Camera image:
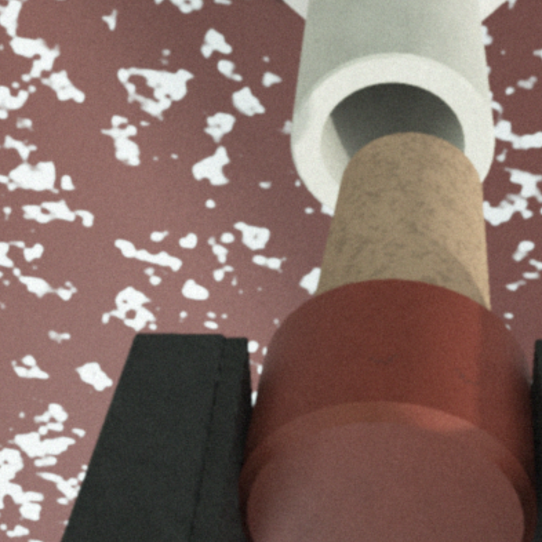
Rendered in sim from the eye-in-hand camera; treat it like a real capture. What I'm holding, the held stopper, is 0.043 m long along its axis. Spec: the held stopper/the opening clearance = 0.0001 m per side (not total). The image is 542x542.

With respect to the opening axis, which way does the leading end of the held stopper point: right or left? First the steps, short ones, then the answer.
Leading end at (411, 193)
30 mm back along its center line: (394, 399)
If it were straight, that would be at (413, 400)
The difference has a component of 19.3 px left
At about 12.43 px/mm, that's 19.3 / 12.43 = 1.6 mm
Its back end leans asin(1.6 / 30) = 3° that way, so its leading end points right
=> right

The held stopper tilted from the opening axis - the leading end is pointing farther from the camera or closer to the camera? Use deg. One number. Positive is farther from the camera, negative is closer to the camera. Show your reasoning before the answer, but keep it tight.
If it were straight, the held stopper would be seen about 34° from end-on
It's seen about 34° from end-on
Its back end leans 34 - 34 = 0°
=> 0

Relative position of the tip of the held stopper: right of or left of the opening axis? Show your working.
Leading end at (411, 193), opening at (392, 146)
Gap along the axis ≈ 14.0 mm
Pushed straight in, it lands at (410, 122)
Its miss has a component of 17.6 px right
Scale that way ≈ 9.16 px/mm
Offset = 17.6 / 9.16 = 1.9 mm
=> right

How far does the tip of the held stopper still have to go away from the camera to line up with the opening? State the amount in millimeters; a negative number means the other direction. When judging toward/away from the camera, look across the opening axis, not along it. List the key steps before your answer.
Leading end at (411, 193), opening at (392, 146)
Gap along the axis ≈ 14.0 mm
Pushed straight in, it lands at (410, 122)
Its miss has a component of 23.7 px closer to the camera
Scale that way ≈ 7.87 px/mm
Offset = 23.7 / 7.87 = 3.0 mm
=> 3.0

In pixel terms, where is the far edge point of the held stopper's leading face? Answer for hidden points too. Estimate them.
(410, 251)

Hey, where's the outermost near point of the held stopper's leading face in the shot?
(411, 132)

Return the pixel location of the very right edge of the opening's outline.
(465, 145)

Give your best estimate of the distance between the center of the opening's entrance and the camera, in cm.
14.2 cm

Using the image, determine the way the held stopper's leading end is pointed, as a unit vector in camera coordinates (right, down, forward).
[0.06, -0.57, 0.82]

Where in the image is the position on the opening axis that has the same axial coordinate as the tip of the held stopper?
(391, 218)
